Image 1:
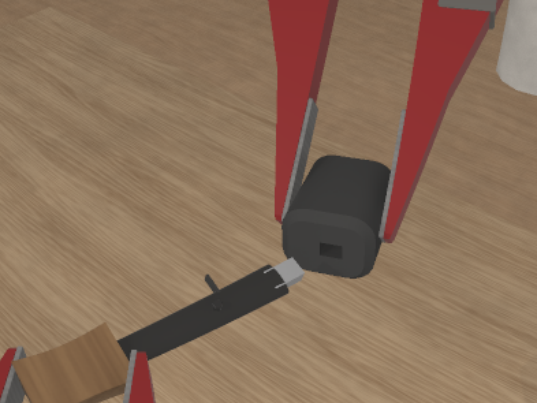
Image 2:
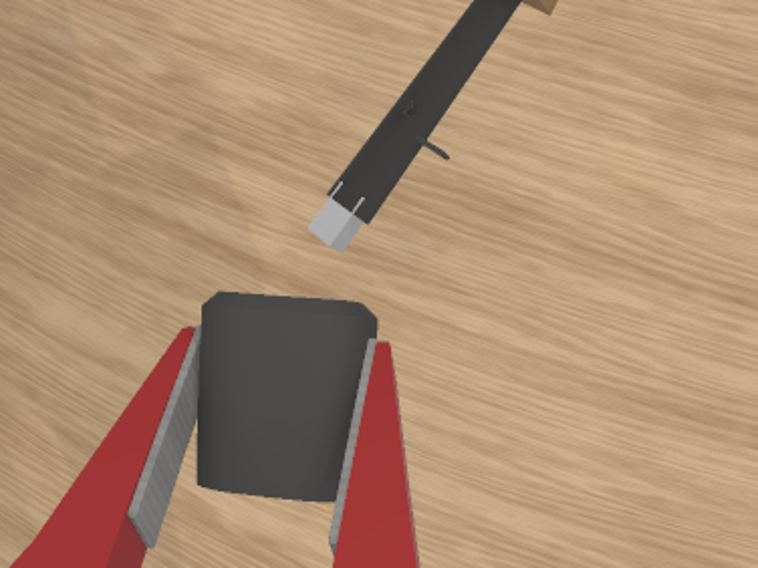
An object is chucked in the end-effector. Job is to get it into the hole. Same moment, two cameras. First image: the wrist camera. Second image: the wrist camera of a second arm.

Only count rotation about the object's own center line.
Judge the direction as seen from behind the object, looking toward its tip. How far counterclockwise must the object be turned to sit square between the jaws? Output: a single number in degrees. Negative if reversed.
+22

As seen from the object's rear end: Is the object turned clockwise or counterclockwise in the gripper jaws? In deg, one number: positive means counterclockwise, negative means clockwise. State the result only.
-22

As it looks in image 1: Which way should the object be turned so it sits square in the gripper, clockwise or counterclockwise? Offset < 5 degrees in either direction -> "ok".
counterclockwise
